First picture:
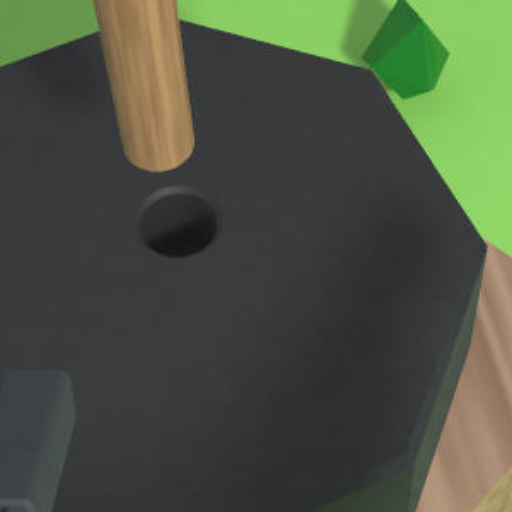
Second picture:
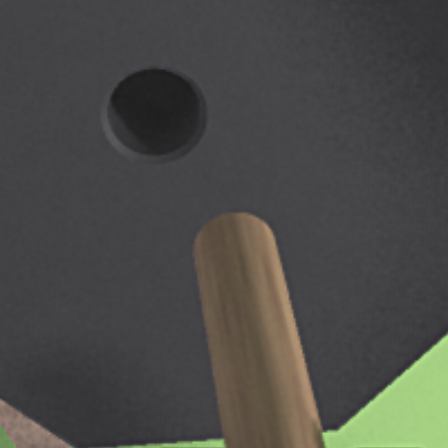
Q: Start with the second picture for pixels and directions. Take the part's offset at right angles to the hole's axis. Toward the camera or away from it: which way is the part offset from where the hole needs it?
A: Away

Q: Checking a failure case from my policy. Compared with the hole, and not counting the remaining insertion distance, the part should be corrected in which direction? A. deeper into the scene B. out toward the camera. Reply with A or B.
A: B

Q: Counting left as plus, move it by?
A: 8.2 mm

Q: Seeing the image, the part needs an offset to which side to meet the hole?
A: The left
